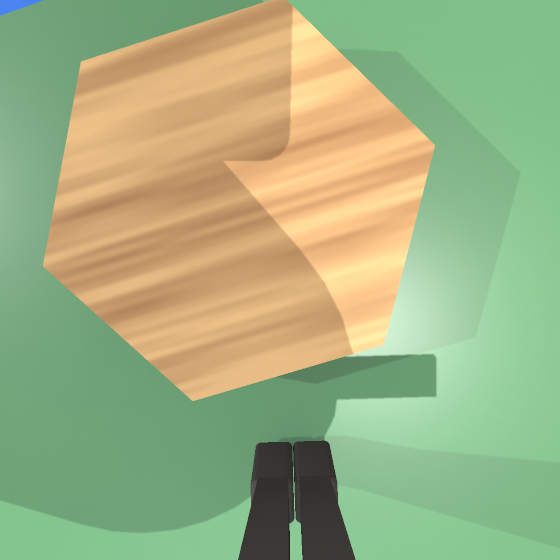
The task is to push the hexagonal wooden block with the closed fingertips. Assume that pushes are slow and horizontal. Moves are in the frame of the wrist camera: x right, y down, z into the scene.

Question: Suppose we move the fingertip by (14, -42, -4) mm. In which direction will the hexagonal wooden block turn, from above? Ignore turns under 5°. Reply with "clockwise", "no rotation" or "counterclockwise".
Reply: counterclockwise

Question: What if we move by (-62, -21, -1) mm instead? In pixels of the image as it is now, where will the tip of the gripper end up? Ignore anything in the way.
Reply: (38, 376)
